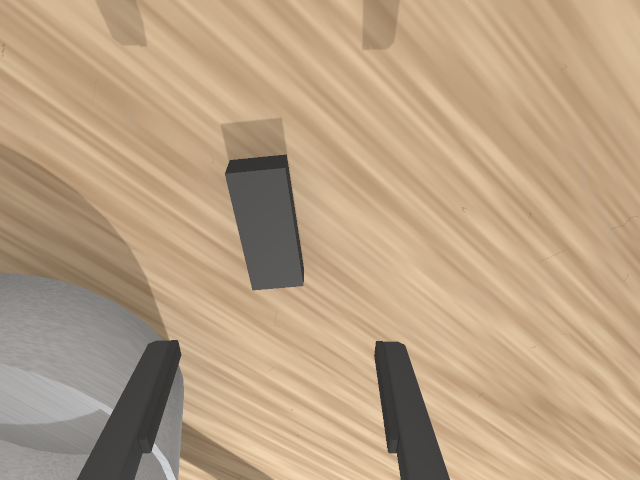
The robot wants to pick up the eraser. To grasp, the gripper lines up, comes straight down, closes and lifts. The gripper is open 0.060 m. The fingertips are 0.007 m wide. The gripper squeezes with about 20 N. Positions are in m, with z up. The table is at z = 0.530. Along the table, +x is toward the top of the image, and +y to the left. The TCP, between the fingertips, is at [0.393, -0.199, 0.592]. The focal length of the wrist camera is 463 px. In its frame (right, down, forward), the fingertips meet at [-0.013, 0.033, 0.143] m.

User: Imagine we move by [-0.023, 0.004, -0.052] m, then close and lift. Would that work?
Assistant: No

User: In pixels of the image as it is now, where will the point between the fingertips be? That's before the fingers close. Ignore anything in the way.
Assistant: [278, 293]

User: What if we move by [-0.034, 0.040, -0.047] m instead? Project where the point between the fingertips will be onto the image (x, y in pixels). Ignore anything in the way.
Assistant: [195, 322]

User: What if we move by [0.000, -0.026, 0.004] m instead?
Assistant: [364, 356]

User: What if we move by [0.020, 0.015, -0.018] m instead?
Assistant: [231, 261]

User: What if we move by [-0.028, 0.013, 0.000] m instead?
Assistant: [245, 404]

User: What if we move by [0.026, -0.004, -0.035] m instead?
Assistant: [291, 216]

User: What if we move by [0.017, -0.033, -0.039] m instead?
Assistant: [373, 231]
